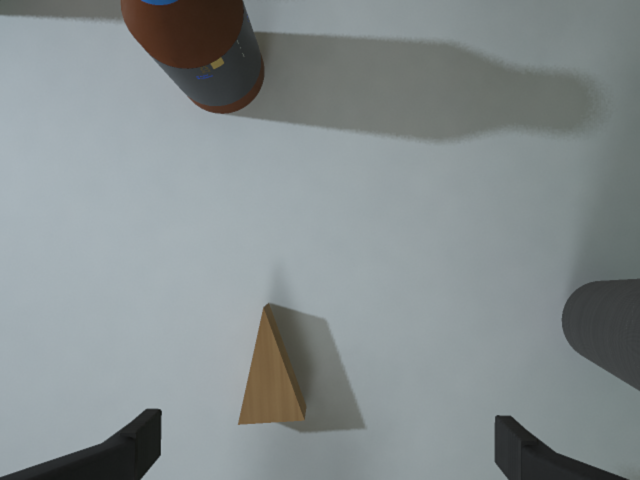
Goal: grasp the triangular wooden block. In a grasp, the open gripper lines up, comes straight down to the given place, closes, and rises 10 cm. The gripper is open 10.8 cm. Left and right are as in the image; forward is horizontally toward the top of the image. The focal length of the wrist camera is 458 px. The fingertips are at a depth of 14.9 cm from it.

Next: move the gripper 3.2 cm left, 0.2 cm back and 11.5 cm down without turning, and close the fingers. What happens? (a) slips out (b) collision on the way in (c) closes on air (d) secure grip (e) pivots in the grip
d

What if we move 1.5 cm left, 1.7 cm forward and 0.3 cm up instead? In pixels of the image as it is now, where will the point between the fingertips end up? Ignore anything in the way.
[280, 384]

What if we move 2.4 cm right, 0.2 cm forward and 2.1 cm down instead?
[390, 407]
